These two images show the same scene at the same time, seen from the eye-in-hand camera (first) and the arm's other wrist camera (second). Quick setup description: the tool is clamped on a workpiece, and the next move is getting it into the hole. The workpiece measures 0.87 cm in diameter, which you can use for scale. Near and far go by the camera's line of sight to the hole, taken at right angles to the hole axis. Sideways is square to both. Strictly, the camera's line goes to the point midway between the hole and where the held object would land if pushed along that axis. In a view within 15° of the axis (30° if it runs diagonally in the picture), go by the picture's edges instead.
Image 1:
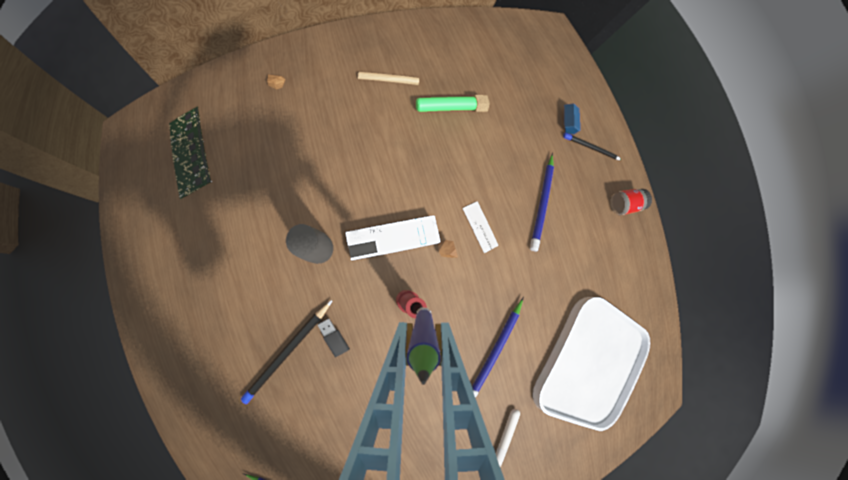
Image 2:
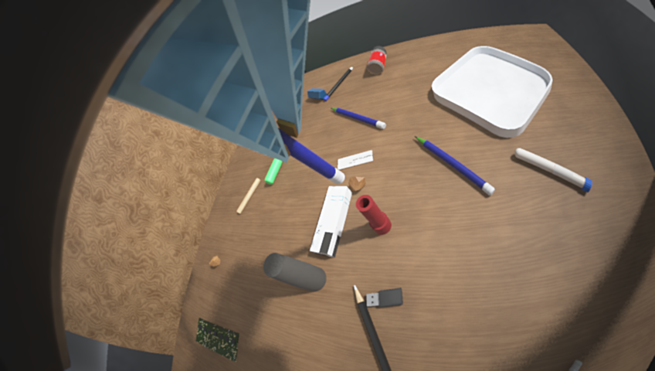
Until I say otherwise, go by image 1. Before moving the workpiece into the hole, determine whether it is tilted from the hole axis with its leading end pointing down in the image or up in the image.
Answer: down
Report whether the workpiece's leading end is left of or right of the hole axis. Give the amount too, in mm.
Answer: left, 2 mm
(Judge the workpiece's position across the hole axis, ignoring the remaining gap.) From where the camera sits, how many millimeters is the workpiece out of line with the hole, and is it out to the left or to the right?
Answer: 2 mm, to the left
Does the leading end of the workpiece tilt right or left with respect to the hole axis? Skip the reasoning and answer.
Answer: right
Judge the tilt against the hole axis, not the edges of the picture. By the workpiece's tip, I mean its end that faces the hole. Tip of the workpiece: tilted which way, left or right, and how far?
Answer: 11° to the right
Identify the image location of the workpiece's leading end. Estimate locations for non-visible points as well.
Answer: (424, 314)
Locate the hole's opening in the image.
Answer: (416, 308)
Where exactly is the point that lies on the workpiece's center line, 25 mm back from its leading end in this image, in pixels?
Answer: (424, 320)
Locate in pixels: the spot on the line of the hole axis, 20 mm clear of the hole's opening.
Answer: (421, 311)
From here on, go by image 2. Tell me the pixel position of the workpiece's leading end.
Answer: (339, 178)
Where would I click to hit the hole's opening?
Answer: (364, 202)
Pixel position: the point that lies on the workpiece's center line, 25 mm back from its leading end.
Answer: (318, 164)
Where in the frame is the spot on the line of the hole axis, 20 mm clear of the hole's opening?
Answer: (355, 191)
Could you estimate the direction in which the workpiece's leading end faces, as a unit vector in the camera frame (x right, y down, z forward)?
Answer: [0.56, 0.34, 0.75]
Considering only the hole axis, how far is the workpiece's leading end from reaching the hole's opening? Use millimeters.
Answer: 42 mm
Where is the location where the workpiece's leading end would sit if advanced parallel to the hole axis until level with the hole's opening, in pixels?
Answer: (361, 204)
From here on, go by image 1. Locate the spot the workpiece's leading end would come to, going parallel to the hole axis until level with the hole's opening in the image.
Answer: (413, 306)
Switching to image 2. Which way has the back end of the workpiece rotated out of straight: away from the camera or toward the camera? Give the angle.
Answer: Toward the camera, 4°
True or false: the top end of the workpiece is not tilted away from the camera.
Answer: True
